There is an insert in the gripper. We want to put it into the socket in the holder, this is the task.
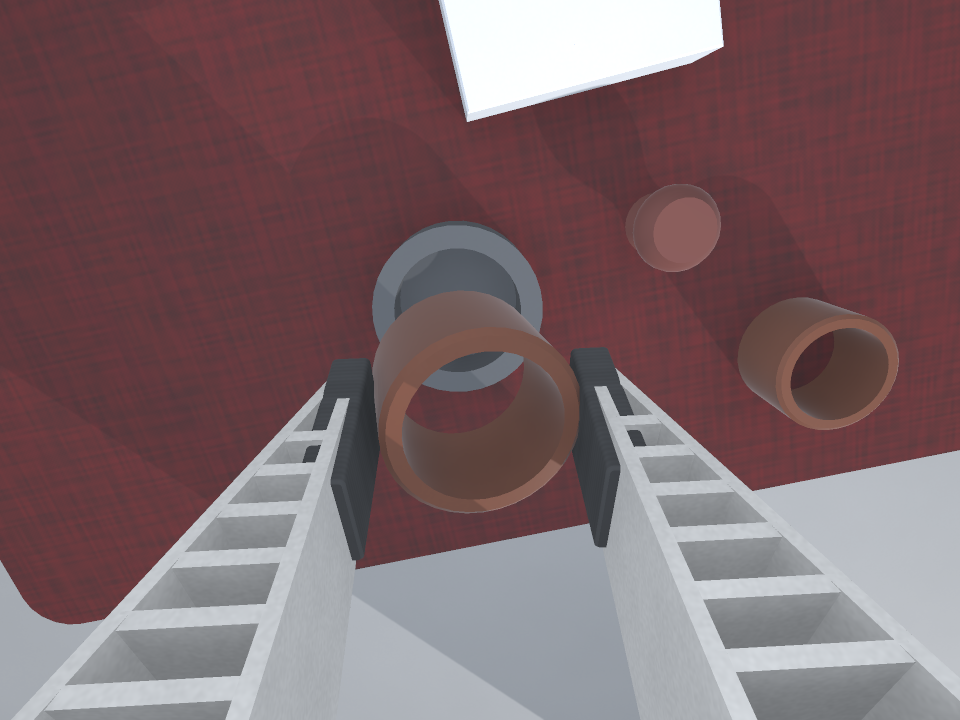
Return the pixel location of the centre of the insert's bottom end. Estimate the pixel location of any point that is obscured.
[459, 373]
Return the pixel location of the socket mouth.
[457, 312]
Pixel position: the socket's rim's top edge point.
[457, 248]
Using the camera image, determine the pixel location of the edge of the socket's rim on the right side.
[520, 312]
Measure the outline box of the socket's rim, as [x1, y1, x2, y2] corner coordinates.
[394, 248, 520, 372]
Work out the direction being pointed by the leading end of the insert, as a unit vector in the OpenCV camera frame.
[-0.22, -0.37, 0.90]
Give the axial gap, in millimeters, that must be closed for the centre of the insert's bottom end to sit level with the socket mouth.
Can't tell exactly when looking along the axis: about 33 to 49 mm. A side view would help.
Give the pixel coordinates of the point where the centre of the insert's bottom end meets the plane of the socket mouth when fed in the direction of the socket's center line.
[460, 322]
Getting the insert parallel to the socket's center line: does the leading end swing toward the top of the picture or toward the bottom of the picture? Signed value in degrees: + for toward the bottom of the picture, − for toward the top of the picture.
+4
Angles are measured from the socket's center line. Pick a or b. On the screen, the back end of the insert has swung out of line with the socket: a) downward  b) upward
a
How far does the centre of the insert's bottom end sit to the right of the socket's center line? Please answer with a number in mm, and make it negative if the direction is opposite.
+0.6
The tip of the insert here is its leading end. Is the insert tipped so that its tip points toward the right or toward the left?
Its tip points toward the left.
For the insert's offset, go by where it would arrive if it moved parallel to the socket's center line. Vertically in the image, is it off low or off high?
Low
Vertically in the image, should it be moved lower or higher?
Higher
